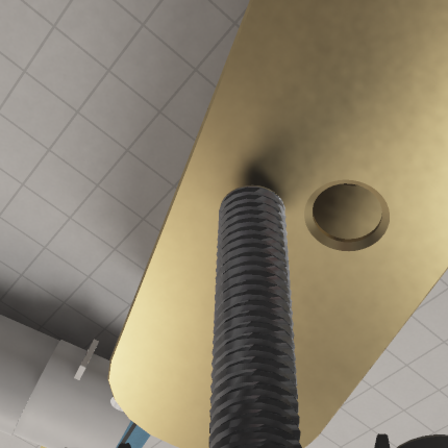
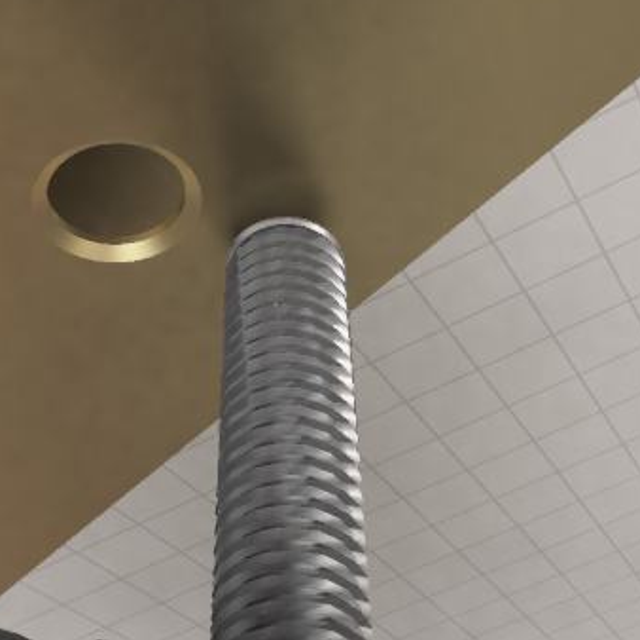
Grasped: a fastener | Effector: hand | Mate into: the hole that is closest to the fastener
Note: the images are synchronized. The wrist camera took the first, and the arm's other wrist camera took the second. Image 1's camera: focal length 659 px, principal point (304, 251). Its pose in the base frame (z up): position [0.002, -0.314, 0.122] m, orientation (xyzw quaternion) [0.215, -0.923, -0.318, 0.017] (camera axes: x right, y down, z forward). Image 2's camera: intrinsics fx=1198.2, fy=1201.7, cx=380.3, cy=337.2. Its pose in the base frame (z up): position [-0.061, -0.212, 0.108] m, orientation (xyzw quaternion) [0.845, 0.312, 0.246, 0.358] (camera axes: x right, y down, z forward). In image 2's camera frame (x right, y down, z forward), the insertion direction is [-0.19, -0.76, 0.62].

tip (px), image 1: (252, 209)
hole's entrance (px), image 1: (346, 216)
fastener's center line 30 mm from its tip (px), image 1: (254, 370)
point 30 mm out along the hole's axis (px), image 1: (332, 359)
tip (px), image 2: (286, 261)
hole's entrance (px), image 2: (117, 203)
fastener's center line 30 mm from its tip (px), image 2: (290, 554)
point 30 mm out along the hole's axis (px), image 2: (145, 536)
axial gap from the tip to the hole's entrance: 0.002 m
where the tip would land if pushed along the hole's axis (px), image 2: (282, 242)
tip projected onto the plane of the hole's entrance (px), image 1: (254, 201)

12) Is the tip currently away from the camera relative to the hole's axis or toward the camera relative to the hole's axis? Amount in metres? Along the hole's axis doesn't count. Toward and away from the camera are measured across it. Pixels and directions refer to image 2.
away, 0.007 m

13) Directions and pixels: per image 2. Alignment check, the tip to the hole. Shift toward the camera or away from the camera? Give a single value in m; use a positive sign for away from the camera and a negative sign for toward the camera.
-0.007

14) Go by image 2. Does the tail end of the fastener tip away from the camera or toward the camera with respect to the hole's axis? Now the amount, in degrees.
toward, 9°

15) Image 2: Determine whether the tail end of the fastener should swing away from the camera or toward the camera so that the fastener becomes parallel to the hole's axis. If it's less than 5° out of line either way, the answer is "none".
away

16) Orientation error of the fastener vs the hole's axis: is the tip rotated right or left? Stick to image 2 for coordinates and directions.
right

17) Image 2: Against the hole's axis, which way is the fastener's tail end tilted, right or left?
left
